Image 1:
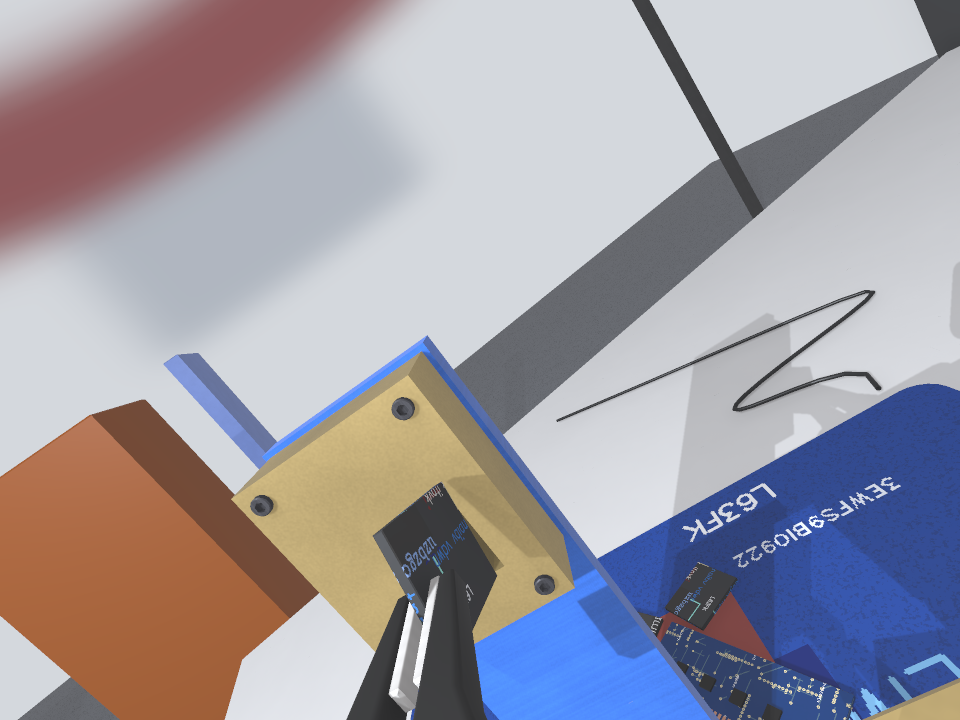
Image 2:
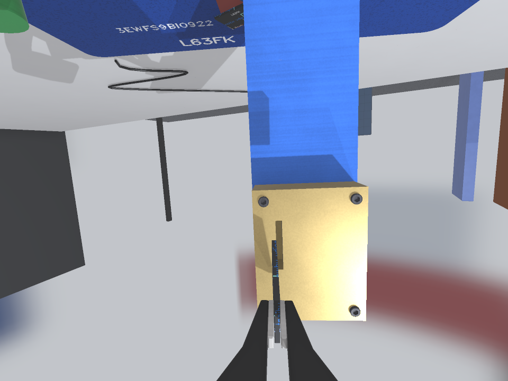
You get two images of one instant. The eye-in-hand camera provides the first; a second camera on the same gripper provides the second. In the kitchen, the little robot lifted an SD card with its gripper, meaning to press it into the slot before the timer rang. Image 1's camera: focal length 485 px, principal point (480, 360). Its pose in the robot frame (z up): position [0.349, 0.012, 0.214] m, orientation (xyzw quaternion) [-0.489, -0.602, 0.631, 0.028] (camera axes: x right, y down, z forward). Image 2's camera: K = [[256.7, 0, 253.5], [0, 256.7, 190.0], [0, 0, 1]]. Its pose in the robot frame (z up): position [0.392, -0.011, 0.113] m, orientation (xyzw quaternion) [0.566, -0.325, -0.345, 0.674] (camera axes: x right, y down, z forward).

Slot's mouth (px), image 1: (469, 532)
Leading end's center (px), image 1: (465, 529)
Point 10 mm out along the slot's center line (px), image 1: (467, 560)
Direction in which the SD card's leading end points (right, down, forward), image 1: [0.23, -0.01, 0.97]
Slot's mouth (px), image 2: (279, 245)
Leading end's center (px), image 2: (274, 260)
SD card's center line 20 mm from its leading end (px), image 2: (275, 295)
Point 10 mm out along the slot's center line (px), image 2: (279, 253)
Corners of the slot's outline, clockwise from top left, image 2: (275, 220), (281, 220), (283, 269), (277, 269)
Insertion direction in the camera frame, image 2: [0.08, -0.15, 0.99]
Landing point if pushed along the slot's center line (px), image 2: (274, 254)
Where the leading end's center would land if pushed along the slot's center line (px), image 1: (467, 513)
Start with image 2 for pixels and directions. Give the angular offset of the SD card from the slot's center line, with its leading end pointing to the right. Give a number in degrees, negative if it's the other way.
-1.4
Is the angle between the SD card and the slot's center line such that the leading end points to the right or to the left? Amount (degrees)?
Left, 1.4 degrees
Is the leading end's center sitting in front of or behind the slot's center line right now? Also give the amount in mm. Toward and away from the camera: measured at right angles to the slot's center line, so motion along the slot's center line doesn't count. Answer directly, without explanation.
Behind, 4.7 mm
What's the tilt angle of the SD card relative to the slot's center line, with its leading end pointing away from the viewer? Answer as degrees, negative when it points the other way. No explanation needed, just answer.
-19.0
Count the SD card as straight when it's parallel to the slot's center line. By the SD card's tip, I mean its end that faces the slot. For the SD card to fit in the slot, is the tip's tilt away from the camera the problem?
No
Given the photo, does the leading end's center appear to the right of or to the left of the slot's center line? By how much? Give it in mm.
Left, 2.7 mm
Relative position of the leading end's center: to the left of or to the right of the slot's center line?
Left
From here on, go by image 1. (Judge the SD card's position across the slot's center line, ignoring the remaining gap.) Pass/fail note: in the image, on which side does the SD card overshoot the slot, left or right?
Left
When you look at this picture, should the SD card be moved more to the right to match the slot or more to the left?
right
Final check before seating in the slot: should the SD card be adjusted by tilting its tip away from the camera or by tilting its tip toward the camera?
It should be adjusted by tilting its tip 13.9° toward the camera.
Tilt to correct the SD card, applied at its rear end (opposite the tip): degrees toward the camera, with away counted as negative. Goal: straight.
-13.9°
